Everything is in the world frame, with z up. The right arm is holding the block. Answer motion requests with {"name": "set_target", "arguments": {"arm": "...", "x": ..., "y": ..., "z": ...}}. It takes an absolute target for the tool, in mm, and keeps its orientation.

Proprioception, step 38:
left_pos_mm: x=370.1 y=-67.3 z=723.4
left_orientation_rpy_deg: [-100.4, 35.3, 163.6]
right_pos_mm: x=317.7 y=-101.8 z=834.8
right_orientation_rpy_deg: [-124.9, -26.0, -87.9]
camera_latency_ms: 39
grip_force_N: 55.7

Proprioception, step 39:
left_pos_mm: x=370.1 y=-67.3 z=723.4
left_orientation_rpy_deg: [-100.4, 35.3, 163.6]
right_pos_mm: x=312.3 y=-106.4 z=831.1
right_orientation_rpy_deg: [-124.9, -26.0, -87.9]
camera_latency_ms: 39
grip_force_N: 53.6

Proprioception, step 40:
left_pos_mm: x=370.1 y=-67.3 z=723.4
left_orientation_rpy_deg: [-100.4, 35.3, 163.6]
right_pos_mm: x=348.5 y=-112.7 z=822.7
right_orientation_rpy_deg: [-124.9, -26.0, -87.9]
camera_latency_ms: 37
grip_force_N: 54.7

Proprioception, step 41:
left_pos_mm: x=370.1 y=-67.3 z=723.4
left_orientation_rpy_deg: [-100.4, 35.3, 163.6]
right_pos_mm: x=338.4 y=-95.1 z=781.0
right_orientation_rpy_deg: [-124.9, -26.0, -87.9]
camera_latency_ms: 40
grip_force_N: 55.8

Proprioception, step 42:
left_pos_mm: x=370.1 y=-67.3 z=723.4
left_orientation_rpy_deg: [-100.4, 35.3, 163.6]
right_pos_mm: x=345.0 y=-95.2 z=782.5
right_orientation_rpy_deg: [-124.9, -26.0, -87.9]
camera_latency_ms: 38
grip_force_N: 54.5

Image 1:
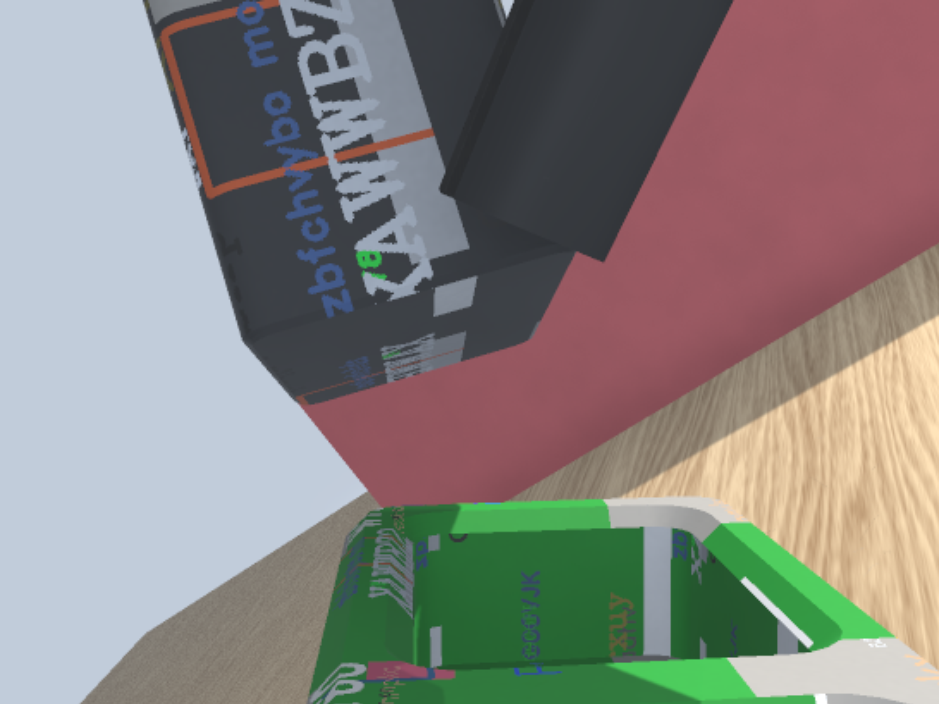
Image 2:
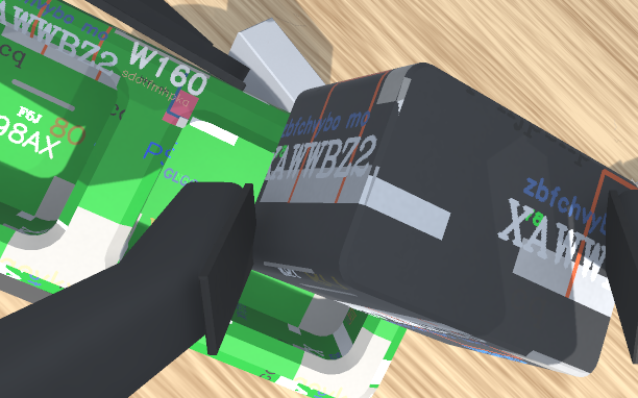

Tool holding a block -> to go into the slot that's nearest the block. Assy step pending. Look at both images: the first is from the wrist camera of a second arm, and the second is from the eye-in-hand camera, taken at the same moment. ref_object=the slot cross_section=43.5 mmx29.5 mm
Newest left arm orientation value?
[-100.4, 35.3, 163.6]
